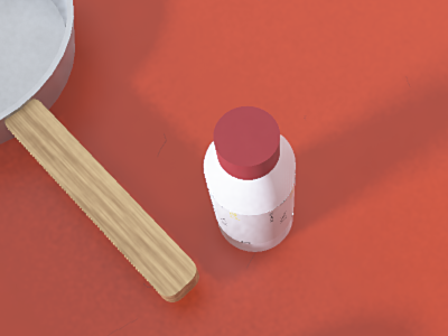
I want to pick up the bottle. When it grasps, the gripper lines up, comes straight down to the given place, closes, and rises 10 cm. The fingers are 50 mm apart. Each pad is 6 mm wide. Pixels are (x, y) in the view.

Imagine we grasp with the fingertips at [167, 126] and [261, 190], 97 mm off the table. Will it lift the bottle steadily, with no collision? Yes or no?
No
